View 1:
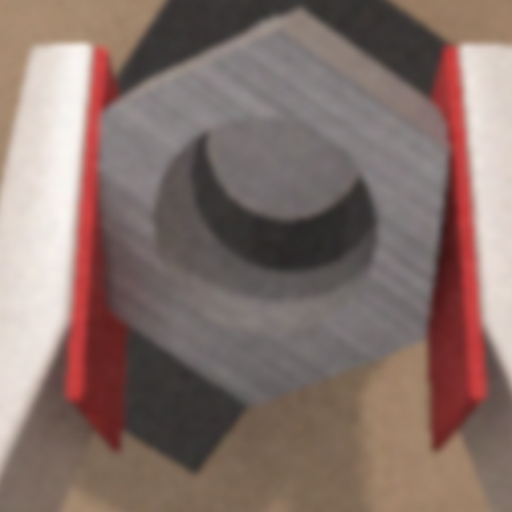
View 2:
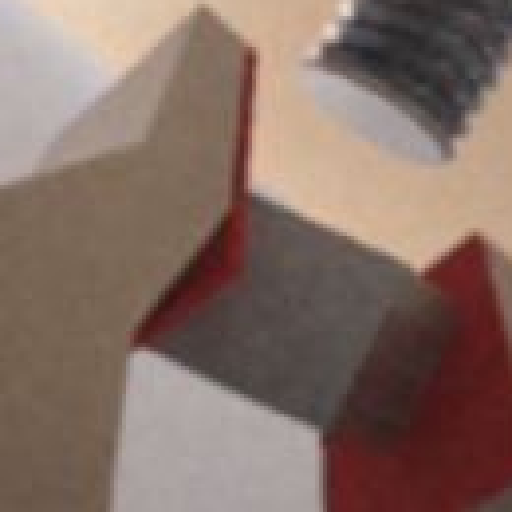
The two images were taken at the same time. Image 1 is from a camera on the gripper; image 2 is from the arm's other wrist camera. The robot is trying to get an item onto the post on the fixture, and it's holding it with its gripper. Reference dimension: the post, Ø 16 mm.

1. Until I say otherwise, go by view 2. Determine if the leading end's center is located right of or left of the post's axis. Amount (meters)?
right, 0.0006 m
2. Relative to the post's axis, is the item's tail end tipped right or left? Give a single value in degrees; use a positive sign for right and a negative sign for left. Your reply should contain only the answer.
8
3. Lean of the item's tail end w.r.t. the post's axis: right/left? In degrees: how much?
right, 8°
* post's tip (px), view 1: (287, 143)
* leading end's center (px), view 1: (287, 180)
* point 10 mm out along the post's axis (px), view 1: (288, 164)
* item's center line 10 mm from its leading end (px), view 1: (270, 214)
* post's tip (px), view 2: (371, 119)
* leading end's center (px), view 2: (299, 236)
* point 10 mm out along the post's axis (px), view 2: (307, 213)
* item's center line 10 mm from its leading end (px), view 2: (245, 342)
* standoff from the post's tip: 0.0121 m
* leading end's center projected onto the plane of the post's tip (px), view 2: (378, 121)
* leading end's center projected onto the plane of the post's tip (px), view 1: (285, 152)
